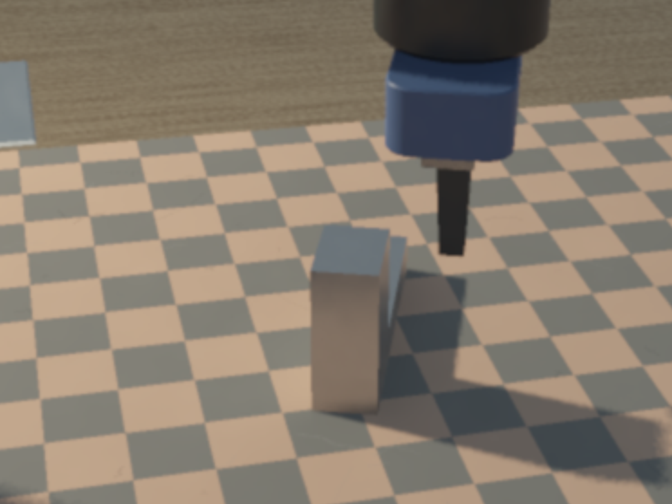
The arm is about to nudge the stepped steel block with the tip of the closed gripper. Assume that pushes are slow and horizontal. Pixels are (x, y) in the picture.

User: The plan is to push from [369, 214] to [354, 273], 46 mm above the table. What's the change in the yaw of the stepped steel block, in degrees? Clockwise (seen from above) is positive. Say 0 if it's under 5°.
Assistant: 0
